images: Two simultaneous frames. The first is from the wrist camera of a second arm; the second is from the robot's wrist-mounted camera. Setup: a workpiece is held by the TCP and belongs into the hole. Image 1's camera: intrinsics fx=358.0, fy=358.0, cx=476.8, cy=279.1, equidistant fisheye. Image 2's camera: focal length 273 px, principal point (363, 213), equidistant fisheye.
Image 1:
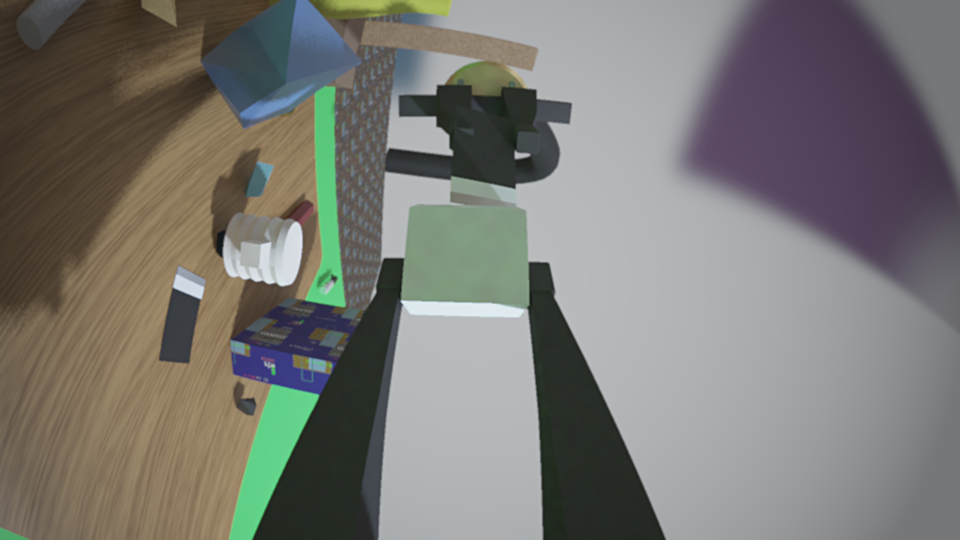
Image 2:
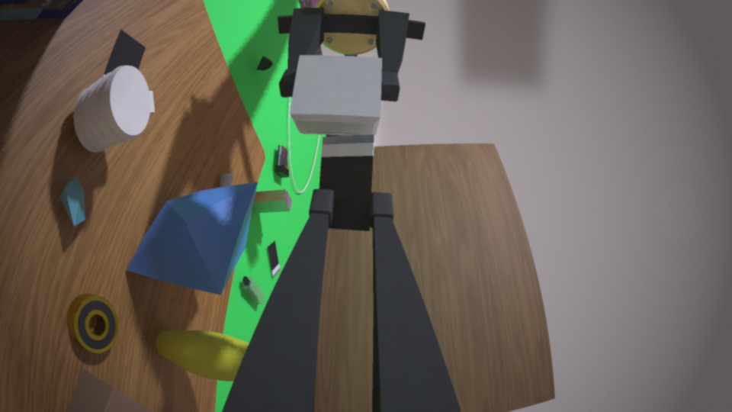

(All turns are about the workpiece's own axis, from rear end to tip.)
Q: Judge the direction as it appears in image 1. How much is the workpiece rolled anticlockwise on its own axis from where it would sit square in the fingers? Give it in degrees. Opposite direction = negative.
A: -19.2

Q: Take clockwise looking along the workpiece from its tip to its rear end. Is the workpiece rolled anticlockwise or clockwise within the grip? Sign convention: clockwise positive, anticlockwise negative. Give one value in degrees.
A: 19.2
